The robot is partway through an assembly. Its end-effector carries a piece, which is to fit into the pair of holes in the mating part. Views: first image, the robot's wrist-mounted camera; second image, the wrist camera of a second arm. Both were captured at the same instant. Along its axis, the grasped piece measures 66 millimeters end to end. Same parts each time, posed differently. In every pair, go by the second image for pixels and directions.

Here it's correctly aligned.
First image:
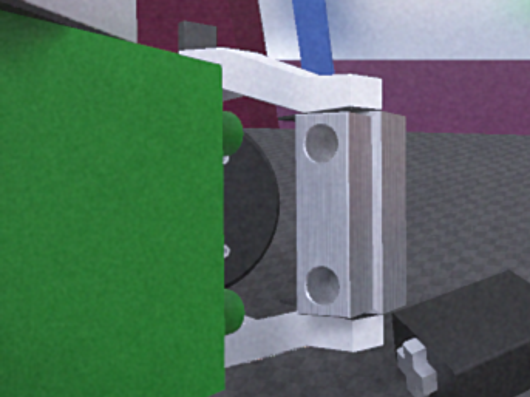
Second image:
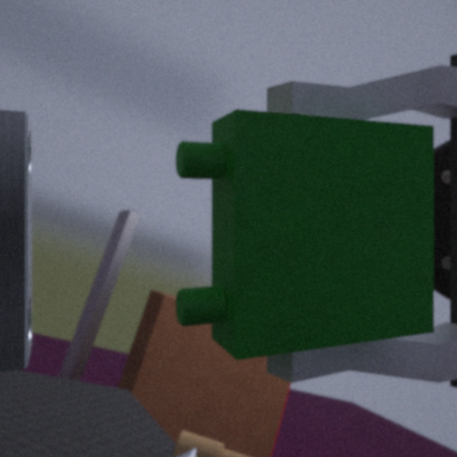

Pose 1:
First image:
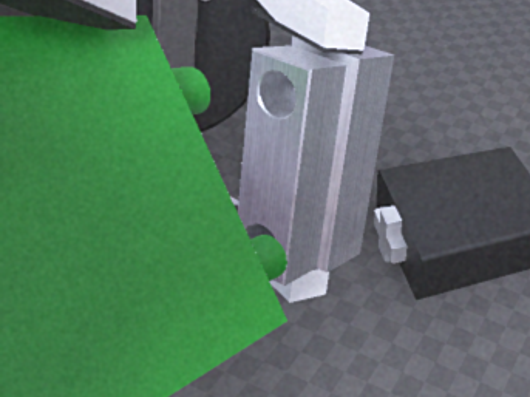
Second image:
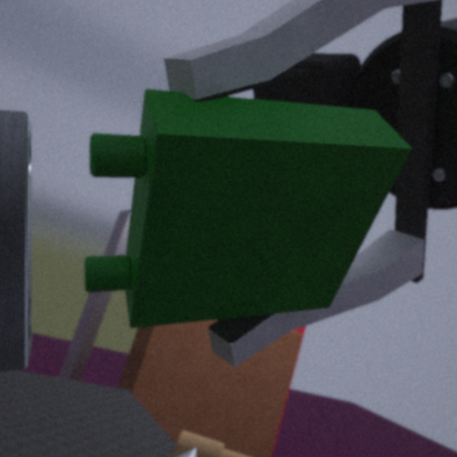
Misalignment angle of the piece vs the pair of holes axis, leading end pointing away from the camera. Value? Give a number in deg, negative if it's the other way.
0

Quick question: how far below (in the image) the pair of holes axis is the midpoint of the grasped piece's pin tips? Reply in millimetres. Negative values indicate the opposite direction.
-3.2
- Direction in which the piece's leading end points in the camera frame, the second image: [-0.92, 0.00, -0.40]

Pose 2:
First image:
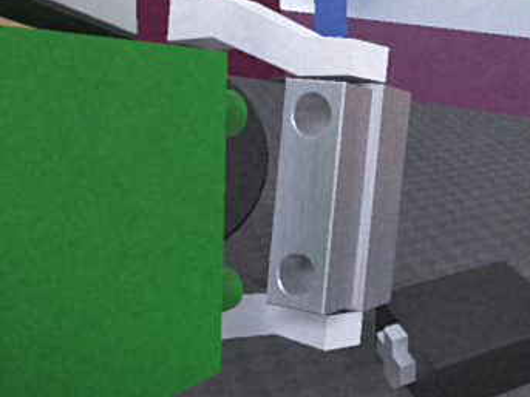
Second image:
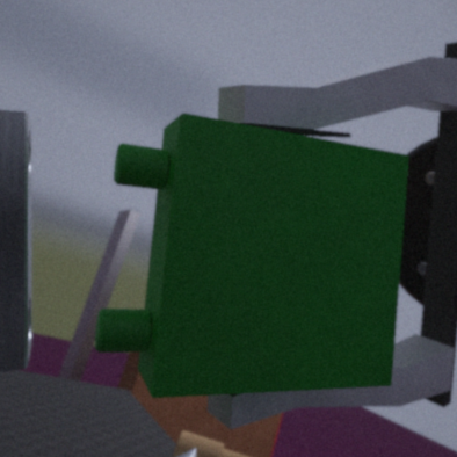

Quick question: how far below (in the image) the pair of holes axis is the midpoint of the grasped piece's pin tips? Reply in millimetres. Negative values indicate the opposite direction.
+2.1
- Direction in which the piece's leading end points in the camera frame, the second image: [-0.91, -0.11, -0.39]

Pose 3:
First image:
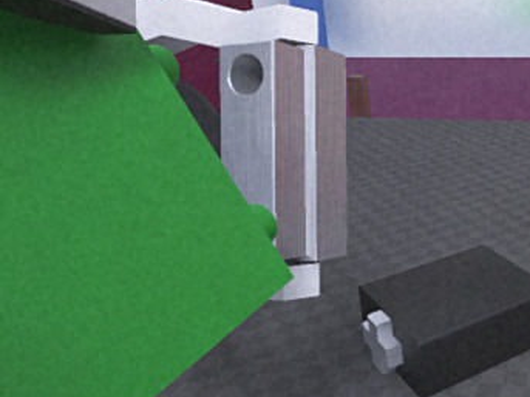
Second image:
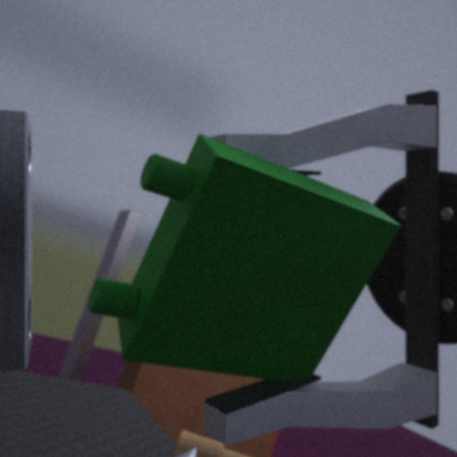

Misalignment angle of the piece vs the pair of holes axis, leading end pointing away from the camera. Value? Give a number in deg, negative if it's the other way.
-7

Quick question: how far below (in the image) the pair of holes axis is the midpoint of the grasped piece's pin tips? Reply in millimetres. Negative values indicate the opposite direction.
-0.1
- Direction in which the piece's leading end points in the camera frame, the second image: [-0.83, -0.29, -0.47]

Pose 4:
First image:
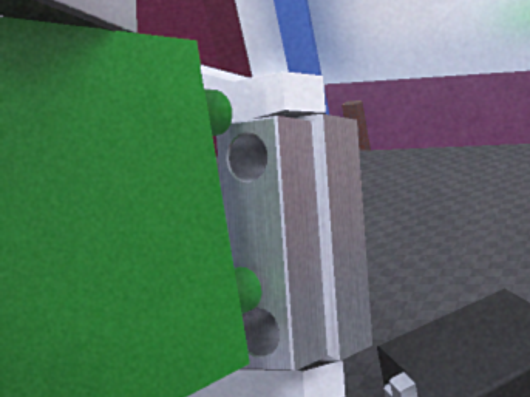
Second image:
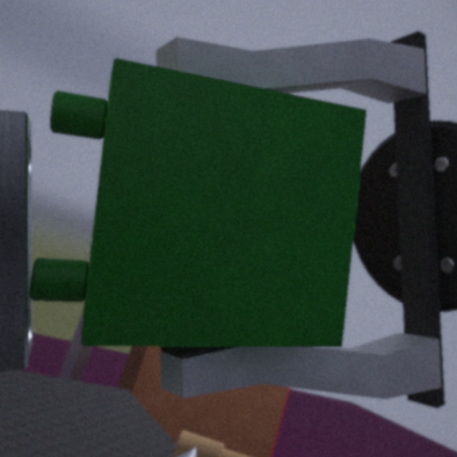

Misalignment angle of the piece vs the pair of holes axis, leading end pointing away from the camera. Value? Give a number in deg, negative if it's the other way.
+3

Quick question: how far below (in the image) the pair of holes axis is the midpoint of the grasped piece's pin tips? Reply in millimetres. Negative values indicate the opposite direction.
-8.4
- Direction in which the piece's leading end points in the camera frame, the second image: [-0.93, -0.11, -0.34]

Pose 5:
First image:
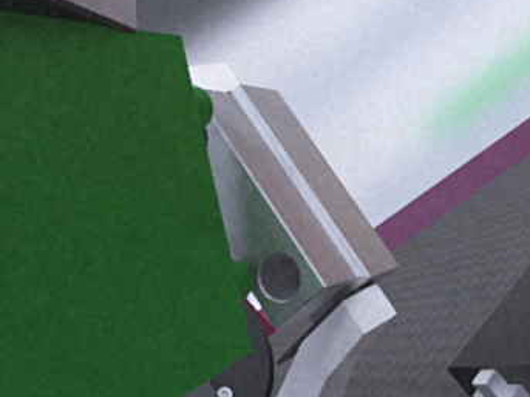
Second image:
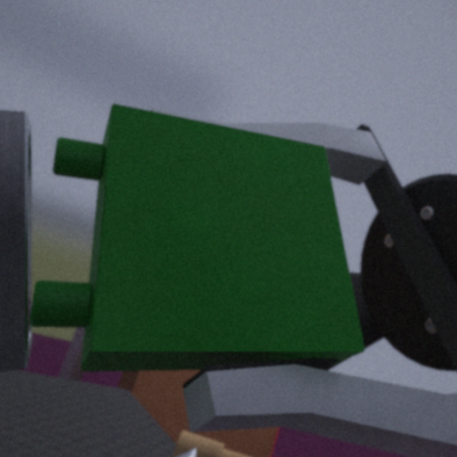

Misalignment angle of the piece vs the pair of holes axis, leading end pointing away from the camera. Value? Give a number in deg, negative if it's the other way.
-1

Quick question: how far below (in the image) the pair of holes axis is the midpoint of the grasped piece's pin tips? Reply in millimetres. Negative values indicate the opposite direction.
-2.8
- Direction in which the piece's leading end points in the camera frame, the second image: [-0.91, -0.13, -0.40]
